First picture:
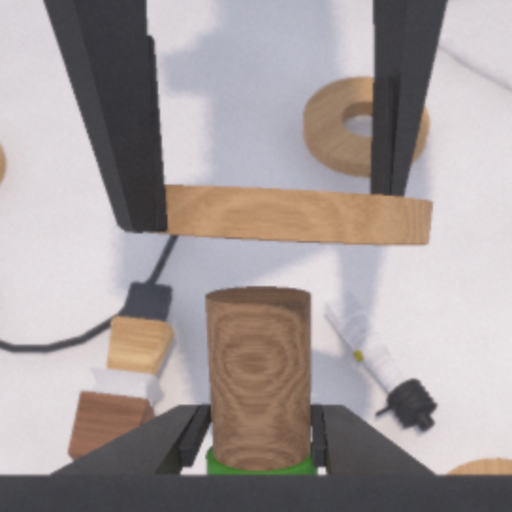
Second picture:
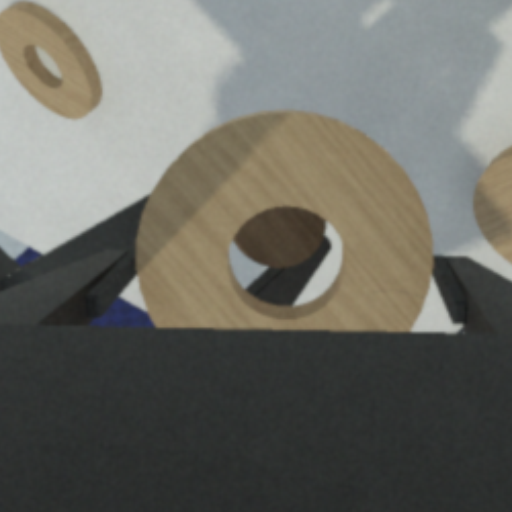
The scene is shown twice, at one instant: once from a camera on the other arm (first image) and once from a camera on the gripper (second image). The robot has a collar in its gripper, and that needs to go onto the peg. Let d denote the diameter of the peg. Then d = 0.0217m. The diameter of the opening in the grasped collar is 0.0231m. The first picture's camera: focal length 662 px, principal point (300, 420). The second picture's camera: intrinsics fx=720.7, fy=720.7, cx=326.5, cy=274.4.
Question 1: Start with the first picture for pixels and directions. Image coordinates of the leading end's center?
(280, 236)
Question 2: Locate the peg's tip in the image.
(258, 294)
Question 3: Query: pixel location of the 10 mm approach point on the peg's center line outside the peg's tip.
(256, 244)
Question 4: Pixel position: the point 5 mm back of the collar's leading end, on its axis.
(281, 210)
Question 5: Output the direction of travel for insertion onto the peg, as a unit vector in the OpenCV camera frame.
[0.00, 0.94, 0.35]
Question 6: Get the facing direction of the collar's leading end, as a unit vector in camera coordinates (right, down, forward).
[-0.05, 0.96, 0.29]
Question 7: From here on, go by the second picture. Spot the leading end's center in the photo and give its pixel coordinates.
(286, 253)
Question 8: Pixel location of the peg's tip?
(277, 220)
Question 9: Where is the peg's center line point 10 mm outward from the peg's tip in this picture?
(273, 232)
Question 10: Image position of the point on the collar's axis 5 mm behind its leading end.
(286, 260)
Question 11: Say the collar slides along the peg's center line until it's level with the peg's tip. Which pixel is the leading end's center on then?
(289, 238)
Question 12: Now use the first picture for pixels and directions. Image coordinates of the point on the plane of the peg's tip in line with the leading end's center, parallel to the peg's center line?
(281, 295)
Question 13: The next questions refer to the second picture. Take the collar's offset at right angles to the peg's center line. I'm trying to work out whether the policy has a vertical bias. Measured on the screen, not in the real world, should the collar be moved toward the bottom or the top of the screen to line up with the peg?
Top
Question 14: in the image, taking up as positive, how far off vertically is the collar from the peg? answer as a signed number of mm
-4.1 mm
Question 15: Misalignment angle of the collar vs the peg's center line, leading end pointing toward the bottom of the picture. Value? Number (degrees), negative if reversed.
0
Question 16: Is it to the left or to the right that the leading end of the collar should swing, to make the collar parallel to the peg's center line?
right
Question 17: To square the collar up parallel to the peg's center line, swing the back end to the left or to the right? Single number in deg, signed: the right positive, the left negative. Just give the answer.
-5
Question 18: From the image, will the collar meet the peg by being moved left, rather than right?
Yes
